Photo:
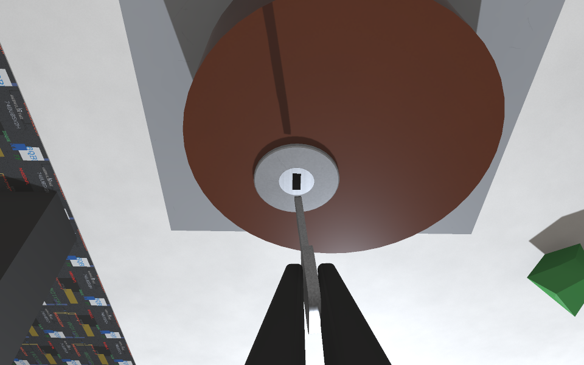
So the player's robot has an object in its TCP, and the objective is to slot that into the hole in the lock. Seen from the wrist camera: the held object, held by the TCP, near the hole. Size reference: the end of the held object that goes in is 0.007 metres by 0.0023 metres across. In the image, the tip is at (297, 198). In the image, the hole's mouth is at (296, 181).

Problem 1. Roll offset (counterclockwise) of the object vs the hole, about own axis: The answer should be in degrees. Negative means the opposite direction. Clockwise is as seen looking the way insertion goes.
+2
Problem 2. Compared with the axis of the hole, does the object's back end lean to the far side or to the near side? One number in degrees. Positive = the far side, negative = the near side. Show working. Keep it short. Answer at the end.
If it were straight, the object would be seen about 42° from end-on
It's seen about 46° from end-on
Its back end leans 46 - 42 = 4° to the far side, so its tip points to the near side
=> +4
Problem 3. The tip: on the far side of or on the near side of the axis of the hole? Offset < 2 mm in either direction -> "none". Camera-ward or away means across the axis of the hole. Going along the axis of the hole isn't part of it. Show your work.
Tip at (297, 198), hole at (296, 181)
Gap along the axis ≈ 8.3 mm
Pushed straight in, it lands at (297, 183)
Its miss has a component of 1.5 px to the far side
Scale that way ≈ 2.1 px/mm
Offset = 1.5 / 2.1 = 0.7 mm
=> none
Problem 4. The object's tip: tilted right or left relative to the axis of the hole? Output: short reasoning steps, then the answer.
Tip at (297, 198)
30 mm back along its center line: (307, 268)
If it were straight, that would be at (298, 264)
The difference has a component of 9.0 px right
At about 3.31 px/mm, that's 9.0 / 3.31 = 2.7 mm
Its back end leans asin(2.7 / 30) = 5° that way, so its tip points left
=> Left
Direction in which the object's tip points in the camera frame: [-0.09, -0.69, 0.72]
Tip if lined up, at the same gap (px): (296, 196)
